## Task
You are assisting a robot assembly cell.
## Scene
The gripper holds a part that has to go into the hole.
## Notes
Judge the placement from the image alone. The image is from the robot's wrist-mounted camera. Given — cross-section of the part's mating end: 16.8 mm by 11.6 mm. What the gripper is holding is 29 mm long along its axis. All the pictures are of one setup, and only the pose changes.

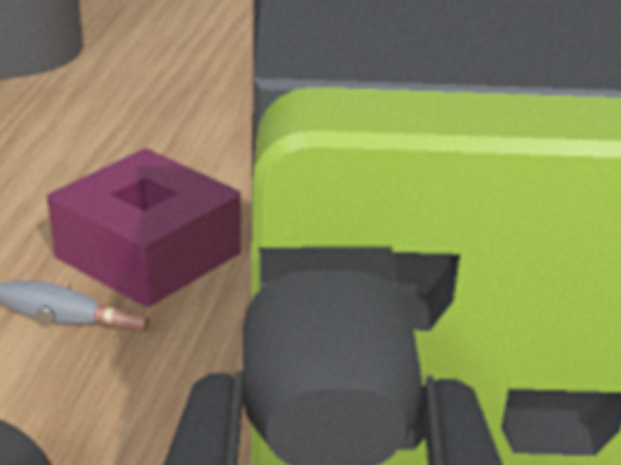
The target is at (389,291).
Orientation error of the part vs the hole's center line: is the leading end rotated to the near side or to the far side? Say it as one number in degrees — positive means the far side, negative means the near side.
0
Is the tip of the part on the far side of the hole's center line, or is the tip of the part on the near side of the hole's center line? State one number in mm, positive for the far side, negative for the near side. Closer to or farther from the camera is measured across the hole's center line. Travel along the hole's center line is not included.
-2.8
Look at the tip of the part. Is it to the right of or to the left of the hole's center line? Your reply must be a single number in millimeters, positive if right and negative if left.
-8.4
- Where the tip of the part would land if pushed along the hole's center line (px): (324,275)

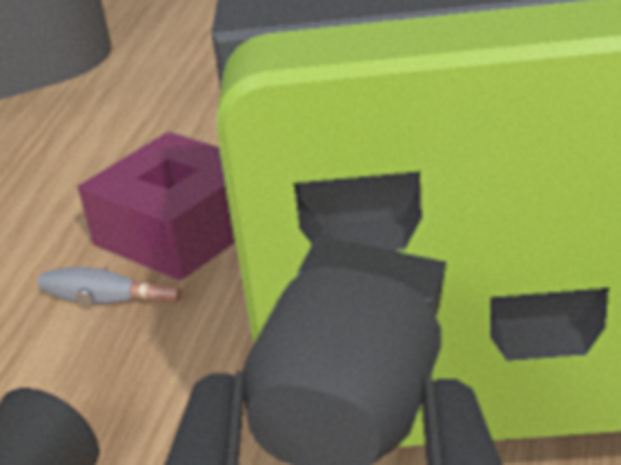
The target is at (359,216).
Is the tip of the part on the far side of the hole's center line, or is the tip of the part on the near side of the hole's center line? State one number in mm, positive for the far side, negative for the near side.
-0.5
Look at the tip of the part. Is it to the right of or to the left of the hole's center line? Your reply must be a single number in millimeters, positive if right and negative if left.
2.0
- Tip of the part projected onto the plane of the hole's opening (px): (373,211)

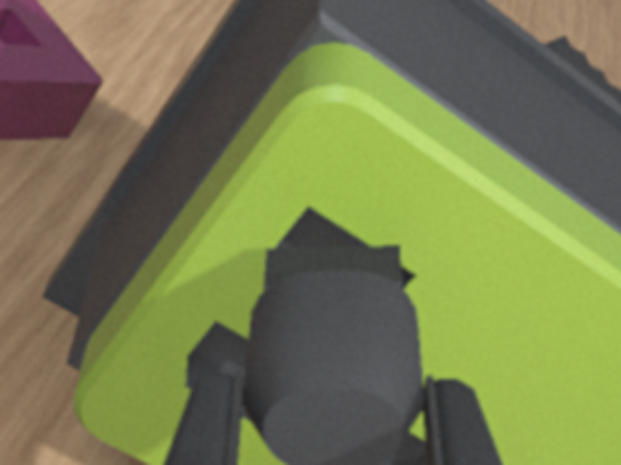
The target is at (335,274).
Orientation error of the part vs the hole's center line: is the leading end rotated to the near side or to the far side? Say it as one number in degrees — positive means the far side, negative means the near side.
0
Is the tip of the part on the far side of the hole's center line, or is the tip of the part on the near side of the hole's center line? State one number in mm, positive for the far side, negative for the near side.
0.0
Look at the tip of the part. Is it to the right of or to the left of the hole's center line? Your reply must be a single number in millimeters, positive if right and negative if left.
-0.2
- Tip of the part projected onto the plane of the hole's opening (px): (334,274)

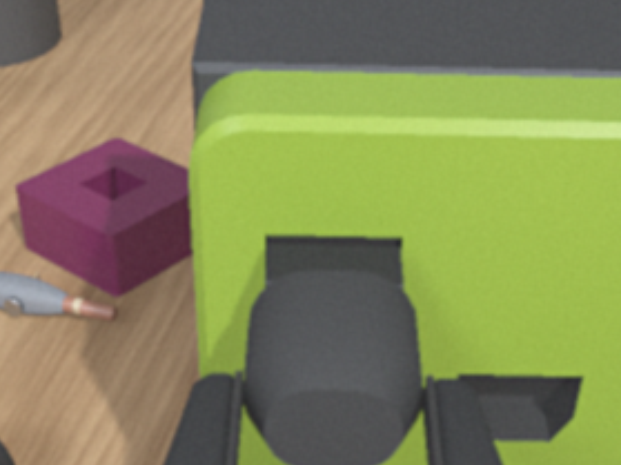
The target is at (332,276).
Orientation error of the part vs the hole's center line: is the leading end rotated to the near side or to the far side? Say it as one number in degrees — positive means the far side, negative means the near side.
0
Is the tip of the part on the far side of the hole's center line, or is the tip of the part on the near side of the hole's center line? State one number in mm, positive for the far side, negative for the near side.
0.0
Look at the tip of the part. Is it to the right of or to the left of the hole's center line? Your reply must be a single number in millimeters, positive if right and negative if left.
0.0
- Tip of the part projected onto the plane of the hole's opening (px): (332,276)

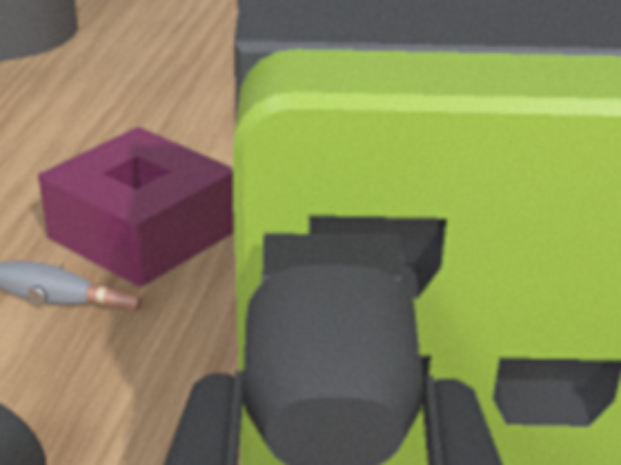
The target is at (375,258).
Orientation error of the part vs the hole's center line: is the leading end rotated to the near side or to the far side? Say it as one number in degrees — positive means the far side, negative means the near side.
-5
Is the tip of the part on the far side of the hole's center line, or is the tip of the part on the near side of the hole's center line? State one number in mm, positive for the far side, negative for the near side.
0.0
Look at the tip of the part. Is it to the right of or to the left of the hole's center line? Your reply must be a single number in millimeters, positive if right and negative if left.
-5.9
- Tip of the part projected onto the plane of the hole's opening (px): (329,260)
